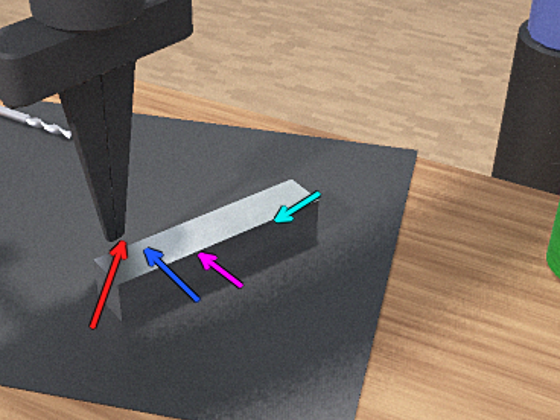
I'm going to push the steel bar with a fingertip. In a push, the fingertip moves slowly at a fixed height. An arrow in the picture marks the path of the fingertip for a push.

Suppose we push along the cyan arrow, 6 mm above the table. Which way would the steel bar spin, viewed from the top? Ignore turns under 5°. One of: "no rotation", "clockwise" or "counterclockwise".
no rotation
